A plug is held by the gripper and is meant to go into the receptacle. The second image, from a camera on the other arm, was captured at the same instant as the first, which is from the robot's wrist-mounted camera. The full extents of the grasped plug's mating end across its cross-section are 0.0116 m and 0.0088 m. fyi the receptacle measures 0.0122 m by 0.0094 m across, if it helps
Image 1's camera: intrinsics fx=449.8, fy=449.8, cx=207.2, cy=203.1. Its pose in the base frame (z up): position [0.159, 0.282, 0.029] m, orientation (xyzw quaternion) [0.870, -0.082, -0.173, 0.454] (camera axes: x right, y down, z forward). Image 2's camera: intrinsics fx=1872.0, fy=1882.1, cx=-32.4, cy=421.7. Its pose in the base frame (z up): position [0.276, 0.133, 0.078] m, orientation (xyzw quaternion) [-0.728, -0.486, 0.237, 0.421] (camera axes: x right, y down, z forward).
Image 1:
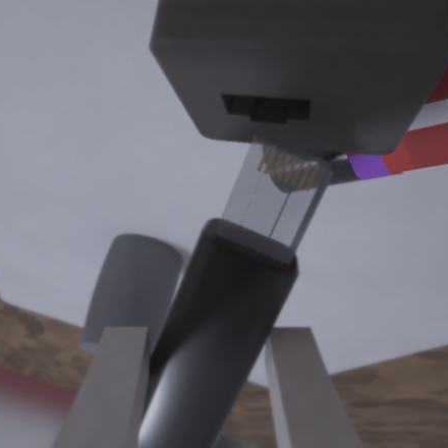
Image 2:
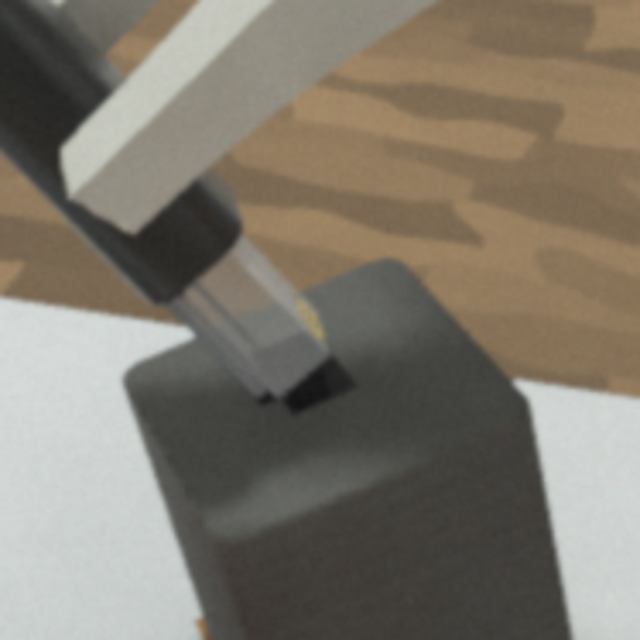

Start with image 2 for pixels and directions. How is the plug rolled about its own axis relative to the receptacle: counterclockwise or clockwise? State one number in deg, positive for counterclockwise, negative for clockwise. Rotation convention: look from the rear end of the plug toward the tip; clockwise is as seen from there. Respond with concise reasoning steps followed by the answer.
Across its tip, its midline runs from [264, 383] to [332, 326]
Matched to the receptacle, that would run from [265, 385] to [331, 324]
So it's rolled about 10° clockwise
So: -10
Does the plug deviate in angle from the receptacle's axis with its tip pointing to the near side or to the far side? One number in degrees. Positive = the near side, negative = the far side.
13
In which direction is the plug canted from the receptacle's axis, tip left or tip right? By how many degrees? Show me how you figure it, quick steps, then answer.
Tip at [298, 355]
30 mm back along its center line: [91, 142]
If it were straight, that would be at [228, 96]
The difference has a component of 147.1 px left
At about 10.93 px/mm, that's 147.1 / 10.93 = 13.5 mm
Its rear end leans asin(13.5 / 30) = 27° that way, so its tip points right
So: Right, 27 degrees
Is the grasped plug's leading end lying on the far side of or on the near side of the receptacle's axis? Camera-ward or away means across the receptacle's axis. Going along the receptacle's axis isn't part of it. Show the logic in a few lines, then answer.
Image 2: tip at [298, 355], receptacle at [302, 370]
Image 1: tip at [293, 150], receptacle at [266, 107]
Let g be the gap along the axis, d the offset away from image 2's camera, and s the offset to the right in image 2
s ≈ 0.0 mm
In image 2 it looks 1.5 mm out along the axis: 0.8 g + 0.61 d = 1.5
In image 1 it looks 4.7 mm across the axis (right is positive): -1.0 d + 0.1 s = 4.7
Solving: g = 5.5 mm, d = -4.7 mm
So: Near side
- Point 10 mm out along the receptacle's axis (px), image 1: [255, 175]
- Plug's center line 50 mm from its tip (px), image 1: [174, 417]
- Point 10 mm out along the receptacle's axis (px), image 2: [281, 292]
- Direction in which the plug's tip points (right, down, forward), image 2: [0.70, 0.66, 0.27]
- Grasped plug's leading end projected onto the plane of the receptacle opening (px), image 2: [310, 397]
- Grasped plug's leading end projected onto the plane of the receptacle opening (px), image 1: [298, 113]
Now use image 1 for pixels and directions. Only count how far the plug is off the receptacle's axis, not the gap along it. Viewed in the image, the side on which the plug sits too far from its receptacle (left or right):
Right
